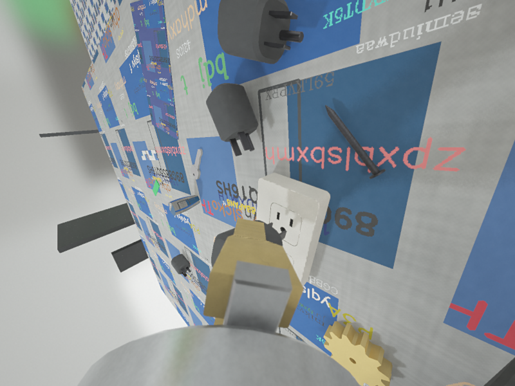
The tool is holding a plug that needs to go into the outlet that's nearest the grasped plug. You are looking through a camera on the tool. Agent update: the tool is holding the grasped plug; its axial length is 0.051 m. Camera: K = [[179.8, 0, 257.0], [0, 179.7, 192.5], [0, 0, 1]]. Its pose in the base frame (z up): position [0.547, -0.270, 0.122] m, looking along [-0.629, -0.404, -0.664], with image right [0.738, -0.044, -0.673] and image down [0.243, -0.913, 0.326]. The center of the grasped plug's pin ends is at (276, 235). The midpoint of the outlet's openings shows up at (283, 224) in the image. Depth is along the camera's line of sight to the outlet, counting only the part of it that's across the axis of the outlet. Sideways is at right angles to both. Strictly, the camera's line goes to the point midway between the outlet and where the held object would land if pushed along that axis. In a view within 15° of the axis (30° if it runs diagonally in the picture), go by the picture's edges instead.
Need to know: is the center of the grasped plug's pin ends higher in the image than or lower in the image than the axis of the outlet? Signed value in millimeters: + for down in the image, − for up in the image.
3.3

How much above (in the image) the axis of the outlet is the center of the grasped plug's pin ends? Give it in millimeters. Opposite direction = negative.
-3.3

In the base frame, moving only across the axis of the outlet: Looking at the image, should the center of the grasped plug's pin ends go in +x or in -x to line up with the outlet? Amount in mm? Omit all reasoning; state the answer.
-x, 2.0 mm

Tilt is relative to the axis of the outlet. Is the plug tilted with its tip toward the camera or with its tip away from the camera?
It's tilted 11.6° with its tip away from the camera.

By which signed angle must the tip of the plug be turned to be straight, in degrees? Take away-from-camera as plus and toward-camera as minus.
-11.6°

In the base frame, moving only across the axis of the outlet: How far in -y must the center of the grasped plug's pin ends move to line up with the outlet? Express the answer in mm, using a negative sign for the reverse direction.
-2.9

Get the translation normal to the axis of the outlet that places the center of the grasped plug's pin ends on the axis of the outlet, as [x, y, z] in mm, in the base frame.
[-2.0, 2.9, 0.0]

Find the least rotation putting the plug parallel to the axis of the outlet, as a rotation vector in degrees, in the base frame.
[13, -3, 0]

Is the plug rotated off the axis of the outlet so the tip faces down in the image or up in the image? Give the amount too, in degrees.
Down, 5.8°

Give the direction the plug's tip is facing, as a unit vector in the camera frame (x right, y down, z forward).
[0.63, -0.13, 0.76]

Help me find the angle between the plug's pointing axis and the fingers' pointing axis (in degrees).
40.2°

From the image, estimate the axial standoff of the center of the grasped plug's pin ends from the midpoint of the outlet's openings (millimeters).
12.4 mm

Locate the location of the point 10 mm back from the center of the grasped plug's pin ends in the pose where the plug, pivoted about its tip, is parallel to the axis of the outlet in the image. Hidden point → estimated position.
(268, 242)

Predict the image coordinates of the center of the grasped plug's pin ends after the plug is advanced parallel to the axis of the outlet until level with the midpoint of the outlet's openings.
(285, 228)
